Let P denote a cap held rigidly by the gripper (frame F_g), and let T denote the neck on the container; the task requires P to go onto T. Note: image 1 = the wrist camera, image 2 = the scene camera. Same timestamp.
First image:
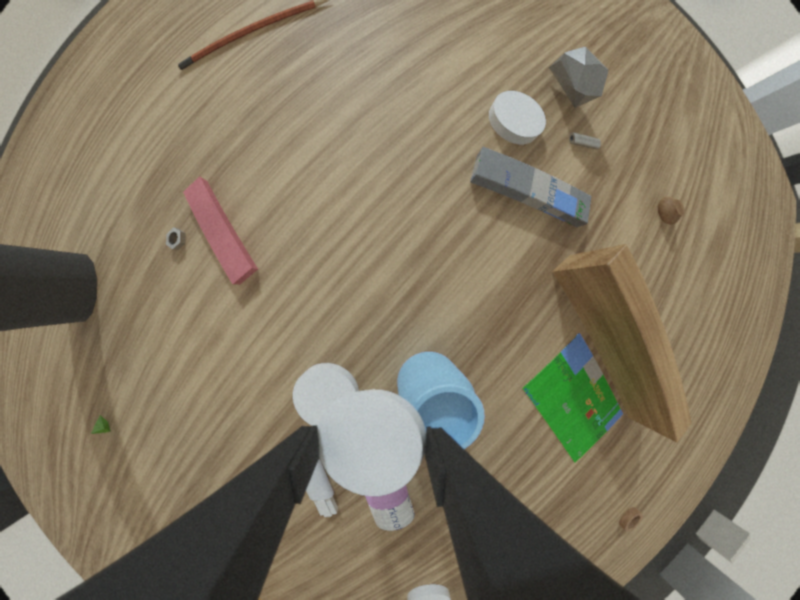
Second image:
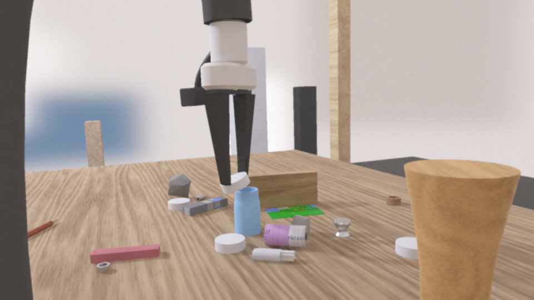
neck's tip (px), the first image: x=446, y=422
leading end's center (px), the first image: x=376, y=438
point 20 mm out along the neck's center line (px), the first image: x=457, y=444
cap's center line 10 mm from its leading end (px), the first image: x=368, y=444
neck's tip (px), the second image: x=246, y=189
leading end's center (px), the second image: x=236, y=186
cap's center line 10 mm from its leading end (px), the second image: x=233, y=180
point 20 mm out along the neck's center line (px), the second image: x=245, y=175
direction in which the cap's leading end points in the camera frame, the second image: [0.37, 0.90, 0.24]
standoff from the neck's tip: 10 mm
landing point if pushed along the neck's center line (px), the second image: x=237, y=194
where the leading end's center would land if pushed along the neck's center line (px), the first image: x=377, y=427
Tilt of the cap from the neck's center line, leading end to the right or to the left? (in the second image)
right
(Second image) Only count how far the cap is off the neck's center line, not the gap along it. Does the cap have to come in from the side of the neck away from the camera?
No
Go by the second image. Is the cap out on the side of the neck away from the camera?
No
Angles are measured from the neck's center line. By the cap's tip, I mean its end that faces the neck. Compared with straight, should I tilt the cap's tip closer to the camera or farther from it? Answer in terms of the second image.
Closer to the camera.
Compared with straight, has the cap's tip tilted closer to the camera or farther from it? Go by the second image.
Farther from the camera.
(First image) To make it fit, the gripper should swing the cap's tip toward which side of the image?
Left
